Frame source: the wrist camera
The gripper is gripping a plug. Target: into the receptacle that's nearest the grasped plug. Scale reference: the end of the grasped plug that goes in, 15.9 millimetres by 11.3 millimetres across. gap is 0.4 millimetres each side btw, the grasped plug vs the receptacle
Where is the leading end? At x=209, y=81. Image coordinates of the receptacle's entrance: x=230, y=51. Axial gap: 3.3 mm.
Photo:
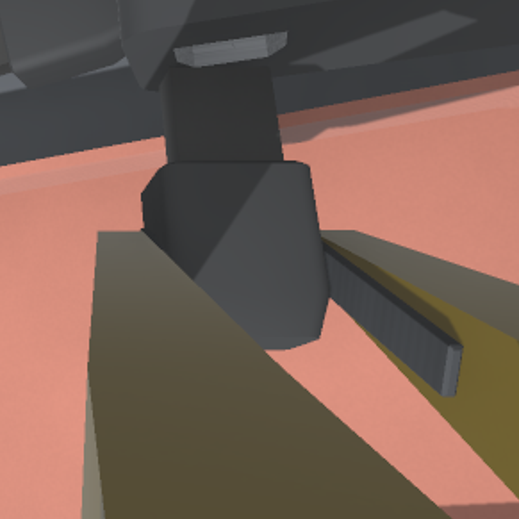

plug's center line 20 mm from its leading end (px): x=223, y=197
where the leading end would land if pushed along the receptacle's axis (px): x=206, y=62
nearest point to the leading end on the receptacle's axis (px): x=232, y=71
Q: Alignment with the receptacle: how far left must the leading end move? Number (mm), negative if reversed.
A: -4
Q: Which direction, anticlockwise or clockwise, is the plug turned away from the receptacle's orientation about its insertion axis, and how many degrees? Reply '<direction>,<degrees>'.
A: clockwise,19.8
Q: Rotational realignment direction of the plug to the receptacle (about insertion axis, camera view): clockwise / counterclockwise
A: counterclockwise
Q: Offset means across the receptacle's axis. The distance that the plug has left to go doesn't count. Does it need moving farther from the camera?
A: No.
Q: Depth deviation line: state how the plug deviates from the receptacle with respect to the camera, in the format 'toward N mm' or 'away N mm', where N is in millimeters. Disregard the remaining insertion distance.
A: away 4 mm
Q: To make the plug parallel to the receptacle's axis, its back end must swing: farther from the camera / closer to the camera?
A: farther
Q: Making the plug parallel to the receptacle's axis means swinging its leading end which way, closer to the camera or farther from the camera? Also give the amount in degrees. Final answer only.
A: 9.2° closer
